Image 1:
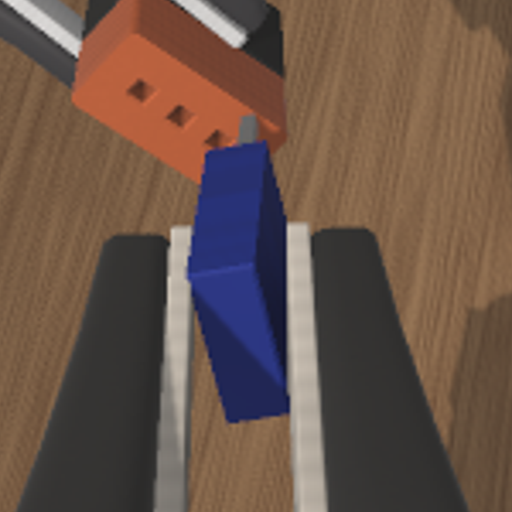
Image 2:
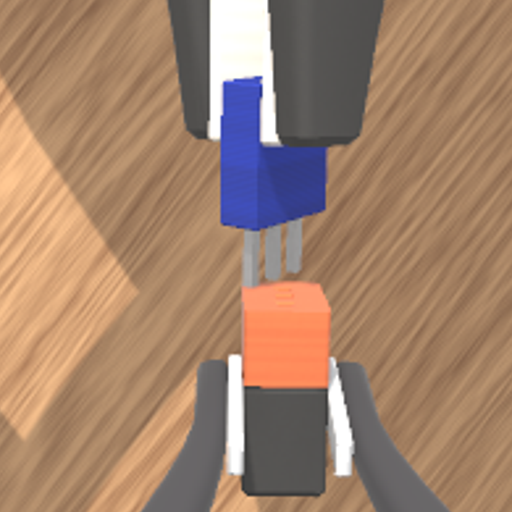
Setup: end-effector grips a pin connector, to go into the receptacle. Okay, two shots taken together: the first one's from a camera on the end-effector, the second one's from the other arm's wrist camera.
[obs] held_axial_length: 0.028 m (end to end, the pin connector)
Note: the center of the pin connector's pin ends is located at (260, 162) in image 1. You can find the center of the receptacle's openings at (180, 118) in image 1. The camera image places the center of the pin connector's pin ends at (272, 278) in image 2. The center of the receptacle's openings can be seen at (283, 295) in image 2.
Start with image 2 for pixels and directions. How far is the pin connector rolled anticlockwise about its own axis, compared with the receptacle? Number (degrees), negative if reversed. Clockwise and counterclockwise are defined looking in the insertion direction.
-38
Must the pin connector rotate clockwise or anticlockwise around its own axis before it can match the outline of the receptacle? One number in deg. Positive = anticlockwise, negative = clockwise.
38
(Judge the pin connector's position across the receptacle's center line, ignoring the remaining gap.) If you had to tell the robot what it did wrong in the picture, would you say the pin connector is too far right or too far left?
I'd say it's too far left.
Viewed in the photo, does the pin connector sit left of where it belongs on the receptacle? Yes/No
Yes
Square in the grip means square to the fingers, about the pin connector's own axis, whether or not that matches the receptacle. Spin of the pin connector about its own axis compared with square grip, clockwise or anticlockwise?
Anticlockwise
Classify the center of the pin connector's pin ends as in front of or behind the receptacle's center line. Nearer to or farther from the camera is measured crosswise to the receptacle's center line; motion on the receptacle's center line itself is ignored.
Behind
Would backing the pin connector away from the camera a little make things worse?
Yes
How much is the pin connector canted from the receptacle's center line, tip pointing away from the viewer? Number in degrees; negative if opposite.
6
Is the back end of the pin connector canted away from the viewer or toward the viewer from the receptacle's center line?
Toward
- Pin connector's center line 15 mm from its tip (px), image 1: (250, 254)
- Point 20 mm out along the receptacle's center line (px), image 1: (173, 252)
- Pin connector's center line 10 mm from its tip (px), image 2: (274, 207)
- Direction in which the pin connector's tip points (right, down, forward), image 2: [-0.01, 0.96, 0.29]
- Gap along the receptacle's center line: 1 mm
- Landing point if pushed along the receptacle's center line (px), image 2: (272, 283)
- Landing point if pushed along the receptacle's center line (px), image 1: (259, 158)
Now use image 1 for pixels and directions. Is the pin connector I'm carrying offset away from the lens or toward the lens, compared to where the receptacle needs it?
It's offset away from the lens.
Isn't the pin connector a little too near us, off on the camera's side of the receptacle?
No
